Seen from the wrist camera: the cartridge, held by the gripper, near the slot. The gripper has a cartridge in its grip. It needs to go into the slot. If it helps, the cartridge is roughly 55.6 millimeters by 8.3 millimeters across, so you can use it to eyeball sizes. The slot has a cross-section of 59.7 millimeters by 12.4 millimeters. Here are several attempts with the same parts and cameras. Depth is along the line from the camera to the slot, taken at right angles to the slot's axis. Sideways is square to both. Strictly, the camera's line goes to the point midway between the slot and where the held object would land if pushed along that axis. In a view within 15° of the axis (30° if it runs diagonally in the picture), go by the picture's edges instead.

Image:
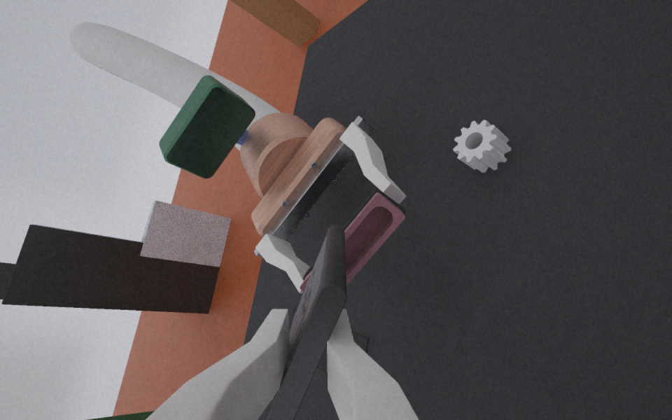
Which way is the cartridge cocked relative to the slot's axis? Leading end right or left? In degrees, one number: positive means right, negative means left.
-8

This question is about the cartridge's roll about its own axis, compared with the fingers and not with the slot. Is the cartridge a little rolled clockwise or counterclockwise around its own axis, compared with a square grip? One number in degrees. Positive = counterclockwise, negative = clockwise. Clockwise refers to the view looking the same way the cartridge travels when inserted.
-22

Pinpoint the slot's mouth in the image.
(350, 253)

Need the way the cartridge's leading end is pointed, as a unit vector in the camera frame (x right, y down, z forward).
[0.02, -0.23, 0.97]

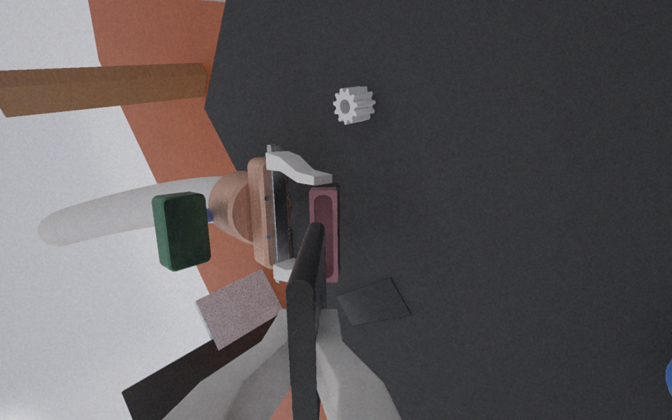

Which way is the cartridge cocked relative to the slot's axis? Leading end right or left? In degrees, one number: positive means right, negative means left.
0

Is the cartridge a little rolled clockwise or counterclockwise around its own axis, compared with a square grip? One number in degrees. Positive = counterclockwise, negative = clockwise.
0

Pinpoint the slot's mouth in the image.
(324, 238)

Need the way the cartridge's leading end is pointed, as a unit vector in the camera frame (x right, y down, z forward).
[0.02, -0.23, 0.97]

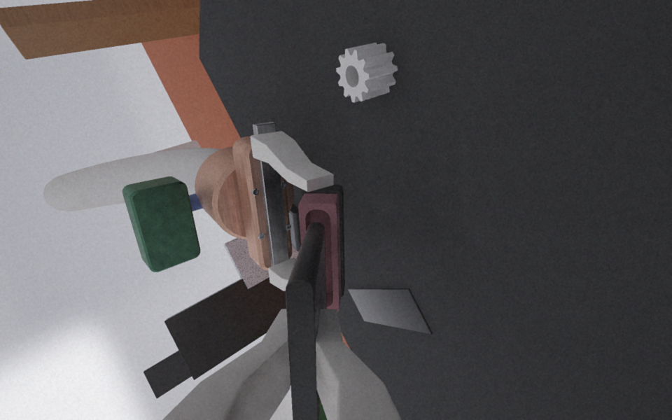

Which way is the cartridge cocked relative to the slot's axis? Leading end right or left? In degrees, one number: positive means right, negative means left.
-2

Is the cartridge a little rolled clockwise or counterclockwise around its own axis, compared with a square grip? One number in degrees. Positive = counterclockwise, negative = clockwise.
0

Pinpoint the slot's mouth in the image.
(320, 262)

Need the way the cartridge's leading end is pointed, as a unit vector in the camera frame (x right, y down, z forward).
[0.02, -0.23, 0.97]

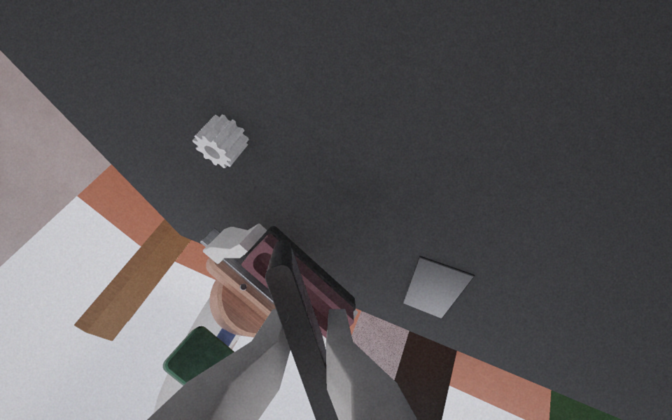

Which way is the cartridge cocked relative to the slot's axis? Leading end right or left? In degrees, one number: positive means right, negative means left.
-6

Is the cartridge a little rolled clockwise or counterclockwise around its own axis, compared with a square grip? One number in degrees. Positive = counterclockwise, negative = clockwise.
18

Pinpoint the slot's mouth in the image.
(299, 293)

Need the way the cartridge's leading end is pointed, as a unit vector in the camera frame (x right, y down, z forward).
[-0.15, -0.03, 0.99]

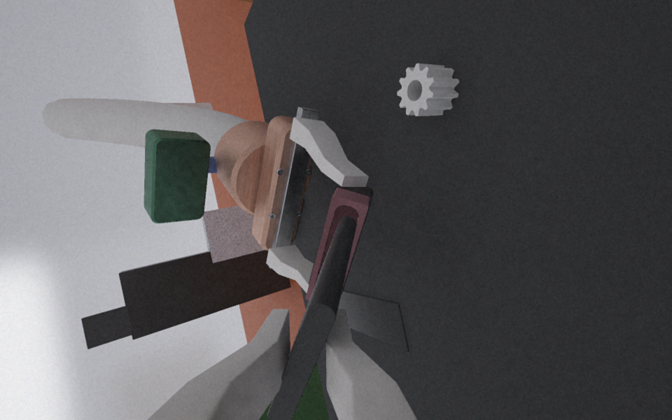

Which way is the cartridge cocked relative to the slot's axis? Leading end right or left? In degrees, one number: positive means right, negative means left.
0

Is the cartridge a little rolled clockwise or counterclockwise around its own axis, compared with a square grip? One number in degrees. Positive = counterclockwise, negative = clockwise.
-20

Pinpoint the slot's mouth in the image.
(334, 256)

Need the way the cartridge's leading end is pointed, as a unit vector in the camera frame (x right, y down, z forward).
[0.16, -0.37, 0.91]

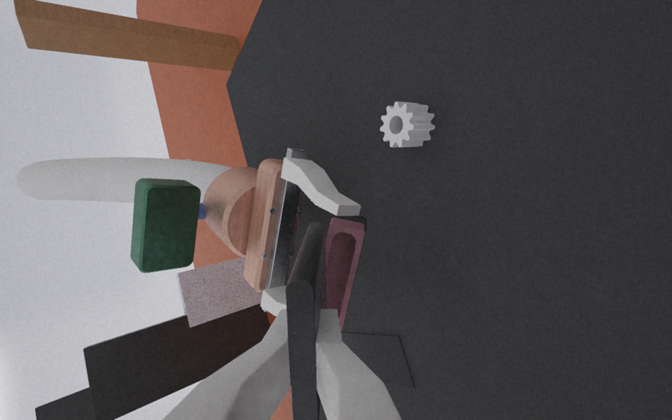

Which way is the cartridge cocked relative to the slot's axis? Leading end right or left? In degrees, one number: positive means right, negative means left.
-3

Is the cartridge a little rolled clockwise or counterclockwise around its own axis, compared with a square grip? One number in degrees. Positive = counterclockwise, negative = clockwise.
0

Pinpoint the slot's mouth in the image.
(334, 285)

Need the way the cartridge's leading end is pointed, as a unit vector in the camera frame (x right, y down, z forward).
[0.02, -0.23, 0.97]
